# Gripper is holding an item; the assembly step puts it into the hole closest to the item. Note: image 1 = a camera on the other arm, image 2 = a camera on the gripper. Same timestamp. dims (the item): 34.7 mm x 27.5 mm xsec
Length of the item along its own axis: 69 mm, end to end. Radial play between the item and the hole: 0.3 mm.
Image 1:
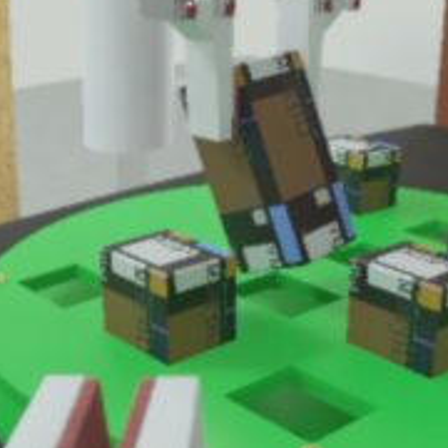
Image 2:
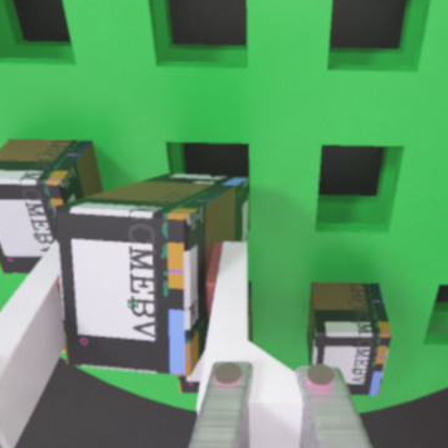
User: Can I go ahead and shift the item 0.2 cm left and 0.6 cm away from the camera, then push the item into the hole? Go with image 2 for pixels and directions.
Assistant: Not yet. That move goes the wrong way. Swing the item's back end 11.6° right and 18.8° away from the camera, pivoting on its tip. Shift the item 0.2 cm left and 0.6 cm towards the camera. Then push it straight in.
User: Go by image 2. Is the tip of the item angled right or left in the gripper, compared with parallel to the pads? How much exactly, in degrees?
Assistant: 6.6° right
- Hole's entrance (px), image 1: x=283, y=293
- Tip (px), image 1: x=297, y=257
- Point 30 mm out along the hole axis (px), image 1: x=285, y=213
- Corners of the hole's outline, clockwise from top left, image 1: x=221, y=289, x=276, y=270, x=345, y=297, x=290, y=318
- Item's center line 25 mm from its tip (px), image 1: x=275, y=190
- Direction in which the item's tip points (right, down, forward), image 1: [0.29, 0.90, 0.33]
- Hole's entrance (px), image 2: x=210, y=189
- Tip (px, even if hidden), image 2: x=207, y=226
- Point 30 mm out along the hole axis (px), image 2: x=199, y=235
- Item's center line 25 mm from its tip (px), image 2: x=186, y=244
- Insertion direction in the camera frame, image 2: [0.00, -0.58, 0.81]
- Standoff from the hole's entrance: 1.5 cm
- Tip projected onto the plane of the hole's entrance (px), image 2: x=212, y=204
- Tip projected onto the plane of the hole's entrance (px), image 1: x=296, y=297
